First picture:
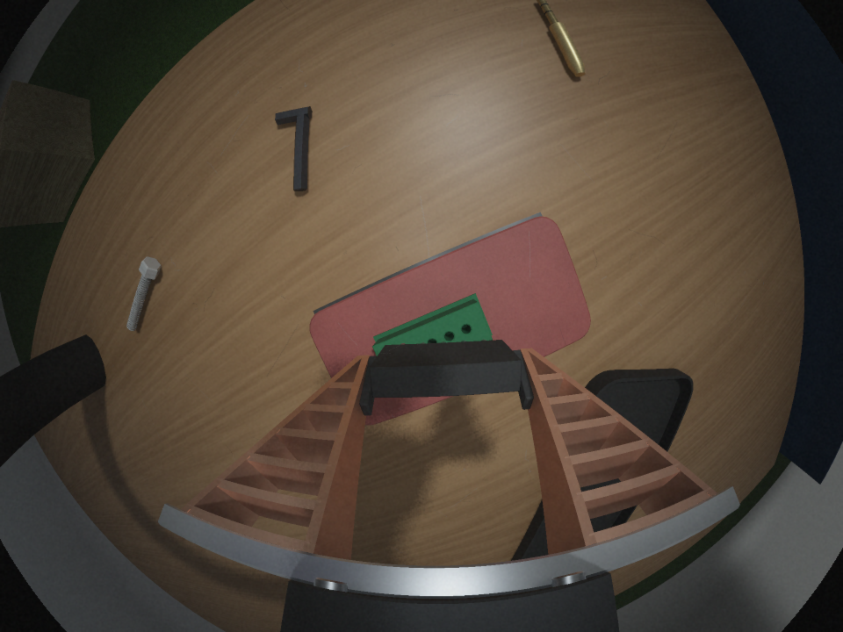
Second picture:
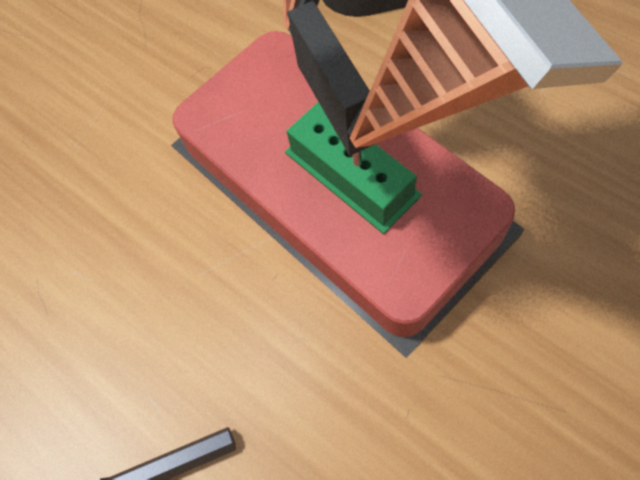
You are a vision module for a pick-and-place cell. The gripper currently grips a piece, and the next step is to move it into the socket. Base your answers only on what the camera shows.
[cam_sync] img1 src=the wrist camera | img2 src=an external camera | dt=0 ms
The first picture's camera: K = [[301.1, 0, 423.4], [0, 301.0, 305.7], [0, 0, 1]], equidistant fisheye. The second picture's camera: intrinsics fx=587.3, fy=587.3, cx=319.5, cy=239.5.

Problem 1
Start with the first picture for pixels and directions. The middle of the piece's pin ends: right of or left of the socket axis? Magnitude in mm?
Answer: 4.6 mm right
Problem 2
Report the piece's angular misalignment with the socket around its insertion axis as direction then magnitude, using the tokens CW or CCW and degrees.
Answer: CW 21
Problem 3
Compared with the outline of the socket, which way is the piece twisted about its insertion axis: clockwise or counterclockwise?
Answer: It's twisted clockwise.
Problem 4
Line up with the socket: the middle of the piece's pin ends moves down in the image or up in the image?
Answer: Down
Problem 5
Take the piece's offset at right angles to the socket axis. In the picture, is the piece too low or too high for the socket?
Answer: It's too high in the picture.
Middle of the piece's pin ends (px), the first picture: (443, 345)
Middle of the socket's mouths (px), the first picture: (432, 343)
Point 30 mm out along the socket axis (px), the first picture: (430, 364)
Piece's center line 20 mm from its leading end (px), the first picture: (444, 359)
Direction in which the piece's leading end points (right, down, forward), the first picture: [0.04, -0.11, 0.99]
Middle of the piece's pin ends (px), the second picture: (337, 128)
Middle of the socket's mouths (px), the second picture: (349, 152)
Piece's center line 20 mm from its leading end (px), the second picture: (333, 93)
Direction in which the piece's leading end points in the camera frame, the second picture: [0.10, 0.38, 0.92]
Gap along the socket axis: 10.9 mm
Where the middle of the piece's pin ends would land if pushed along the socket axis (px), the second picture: (339, 144)
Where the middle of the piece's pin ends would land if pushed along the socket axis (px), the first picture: (442, 339)
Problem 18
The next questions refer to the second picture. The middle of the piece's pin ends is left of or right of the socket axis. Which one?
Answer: Left
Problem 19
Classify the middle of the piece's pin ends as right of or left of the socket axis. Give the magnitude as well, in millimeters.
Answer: 3.3 mm left
